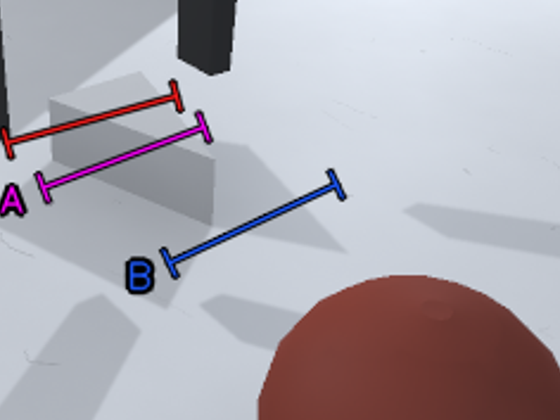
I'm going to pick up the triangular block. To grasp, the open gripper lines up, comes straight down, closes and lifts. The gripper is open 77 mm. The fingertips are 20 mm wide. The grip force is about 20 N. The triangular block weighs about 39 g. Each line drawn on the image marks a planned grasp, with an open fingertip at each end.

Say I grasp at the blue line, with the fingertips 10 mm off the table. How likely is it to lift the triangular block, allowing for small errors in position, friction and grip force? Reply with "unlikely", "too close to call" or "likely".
unlikely
